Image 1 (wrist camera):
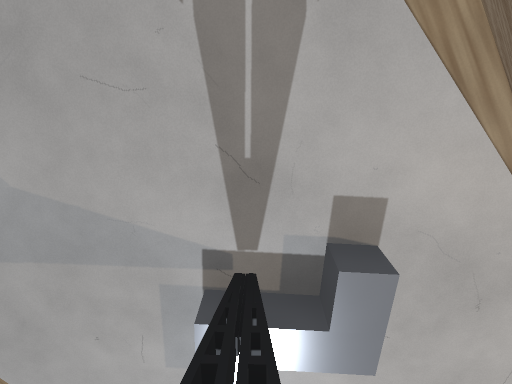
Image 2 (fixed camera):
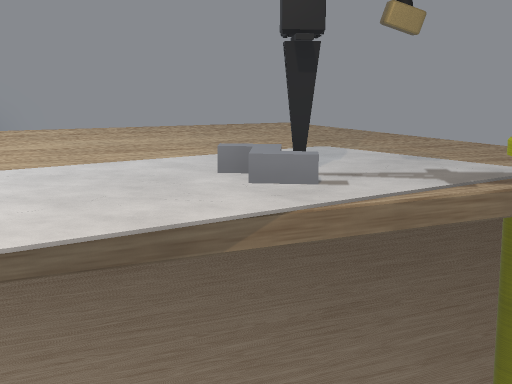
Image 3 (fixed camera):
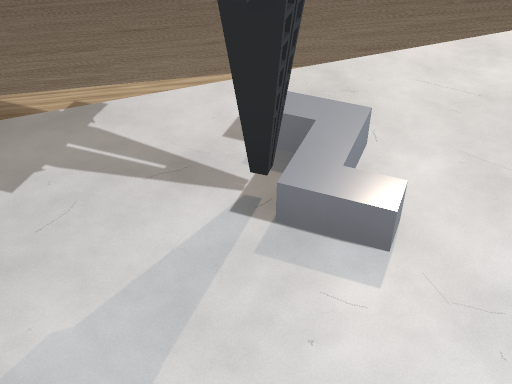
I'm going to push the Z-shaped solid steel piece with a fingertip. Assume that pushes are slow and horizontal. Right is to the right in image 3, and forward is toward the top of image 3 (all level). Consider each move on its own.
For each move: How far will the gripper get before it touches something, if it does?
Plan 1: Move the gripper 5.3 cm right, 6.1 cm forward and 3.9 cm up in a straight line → All the way
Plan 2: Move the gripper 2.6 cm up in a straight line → All the way
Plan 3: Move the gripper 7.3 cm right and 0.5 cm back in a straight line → About 1.3 cm
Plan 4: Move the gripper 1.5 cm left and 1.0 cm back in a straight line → All the way
